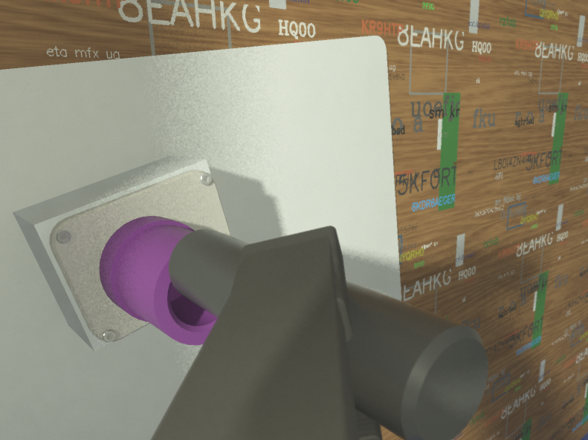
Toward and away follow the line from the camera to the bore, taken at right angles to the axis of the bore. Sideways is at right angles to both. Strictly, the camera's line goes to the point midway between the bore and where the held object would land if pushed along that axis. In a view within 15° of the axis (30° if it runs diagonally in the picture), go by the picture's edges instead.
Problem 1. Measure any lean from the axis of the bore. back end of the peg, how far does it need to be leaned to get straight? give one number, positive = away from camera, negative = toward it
+2°
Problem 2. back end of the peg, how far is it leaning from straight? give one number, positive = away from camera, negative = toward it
-2°
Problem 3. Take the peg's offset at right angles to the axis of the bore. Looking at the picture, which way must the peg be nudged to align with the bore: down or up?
Down
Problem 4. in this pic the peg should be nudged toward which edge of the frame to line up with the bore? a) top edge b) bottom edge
b
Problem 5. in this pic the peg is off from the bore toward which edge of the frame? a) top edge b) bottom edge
a
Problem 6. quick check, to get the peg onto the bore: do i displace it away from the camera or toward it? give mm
away from the camera, 10.2 mm
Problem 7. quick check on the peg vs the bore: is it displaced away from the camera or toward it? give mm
toward the camera, 10.2 mm
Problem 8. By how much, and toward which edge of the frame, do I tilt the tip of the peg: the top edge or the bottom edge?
2° toward the bottom edge
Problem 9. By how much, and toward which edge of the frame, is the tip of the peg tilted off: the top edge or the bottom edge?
2° toward the top edge
